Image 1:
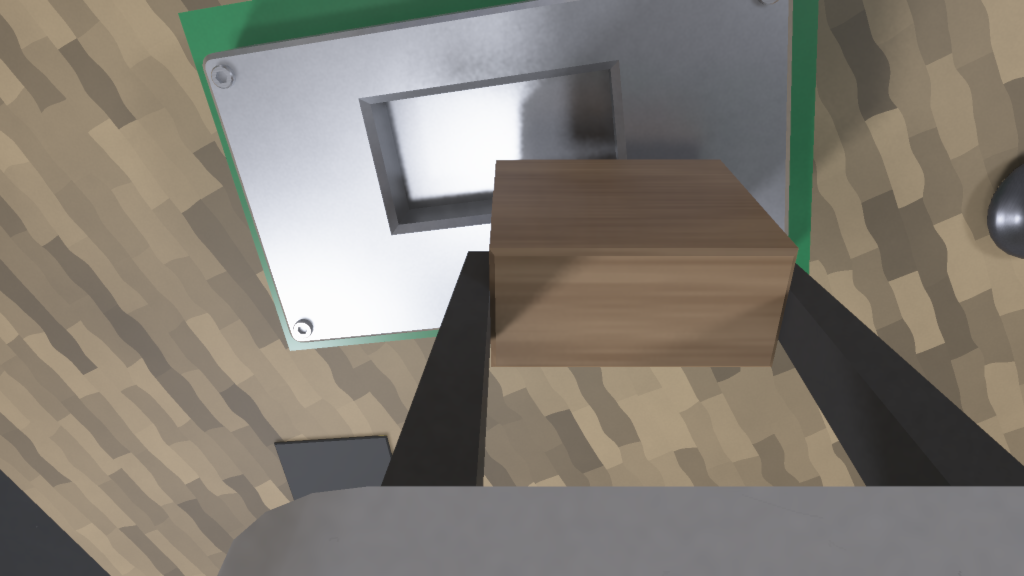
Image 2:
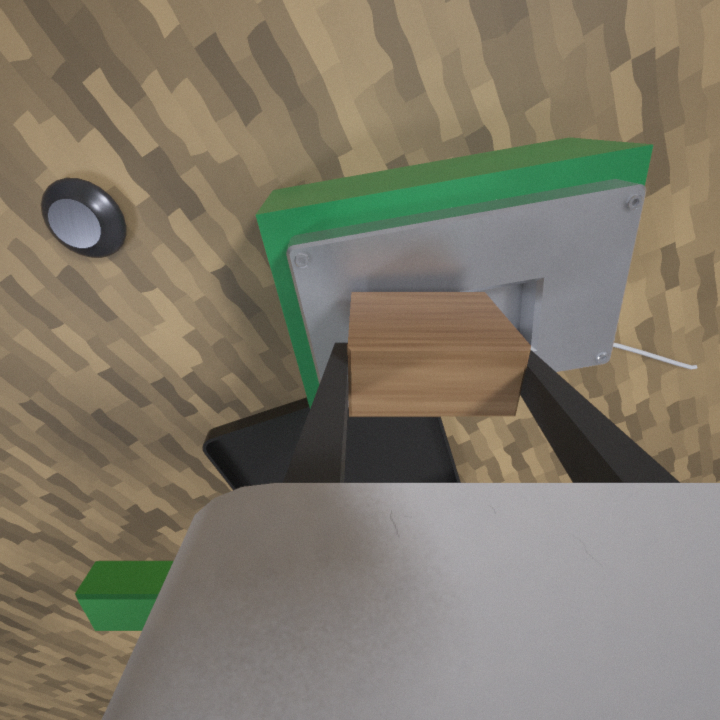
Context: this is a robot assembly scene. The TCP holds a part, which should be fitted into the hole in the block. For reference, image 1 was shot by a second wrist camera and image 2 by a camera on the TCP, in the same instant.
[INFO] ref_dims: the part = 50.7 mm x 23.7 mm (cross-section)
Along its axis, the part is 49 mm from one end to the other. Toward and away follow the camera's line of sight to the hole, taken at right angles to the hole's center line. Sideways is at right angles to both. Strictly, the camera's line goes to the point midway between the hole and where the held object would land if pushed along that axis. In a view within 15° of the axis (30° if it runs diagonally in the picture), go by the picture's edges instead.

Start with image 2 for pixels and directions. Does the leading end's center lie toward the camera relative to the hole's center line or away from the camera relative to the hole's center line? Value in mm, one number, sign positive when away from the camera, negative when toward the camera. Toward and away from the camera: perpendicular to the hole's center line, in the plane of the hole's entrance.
-22.1

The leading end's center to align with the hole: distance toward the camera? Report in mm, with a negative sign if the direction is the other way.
-22.1

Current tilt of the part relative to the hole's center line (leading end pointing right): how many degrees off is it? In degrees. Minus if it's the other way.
2

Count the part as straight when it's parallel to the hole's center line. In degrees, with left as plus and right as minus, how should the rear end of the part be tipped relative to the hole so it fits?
-2°

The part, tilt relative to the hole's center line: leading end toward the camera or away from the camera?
Away

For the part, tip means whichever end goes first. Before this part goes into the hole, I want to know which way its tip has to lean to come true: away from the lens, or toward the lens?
Toward the lens

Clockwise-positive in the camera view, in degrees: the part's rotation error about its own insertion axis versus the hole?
9°

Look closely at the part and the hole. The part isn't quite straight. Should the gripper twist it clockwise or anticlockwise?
anticlockwise
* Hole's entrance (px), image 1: (497, 153)
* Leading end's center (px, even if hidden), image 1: (603, 207)
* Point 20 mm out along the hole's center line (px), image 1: (487, 175)
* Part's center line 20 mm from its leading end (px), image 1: (615, 242)
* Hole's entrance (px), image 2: (469, 328)
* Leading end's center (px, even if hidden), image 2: (415, 320)
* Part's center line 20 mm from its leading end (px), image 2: (422, 341)
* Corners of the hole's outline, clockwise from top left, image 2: (399, 306), (539, 282), (533, 347), (406, 369)
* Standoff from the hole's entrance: 10.1 mm
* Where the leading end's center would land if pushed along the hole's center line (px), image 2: (411, 309)
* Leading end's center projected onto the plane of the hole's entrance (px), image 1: (602, 194)

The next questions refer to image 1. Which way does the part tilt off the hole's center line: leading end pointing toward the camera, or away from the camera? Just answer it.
Toward
